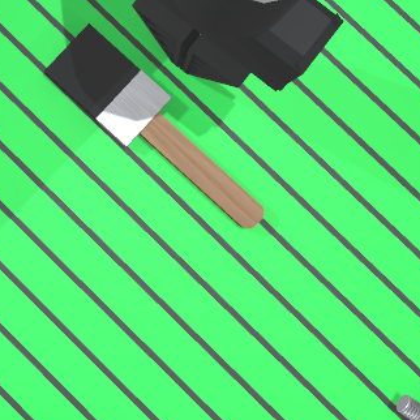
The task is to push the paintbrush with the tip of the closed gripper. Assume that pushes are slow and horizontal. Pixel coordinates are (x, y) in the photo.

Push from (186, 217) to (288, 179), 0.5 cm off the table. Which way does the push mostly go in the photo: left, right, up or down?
right

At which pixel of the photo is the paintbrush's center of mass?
(144, 119)

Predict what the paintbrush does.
It slides, and turns counterclockwise by about 25° (seen from above).
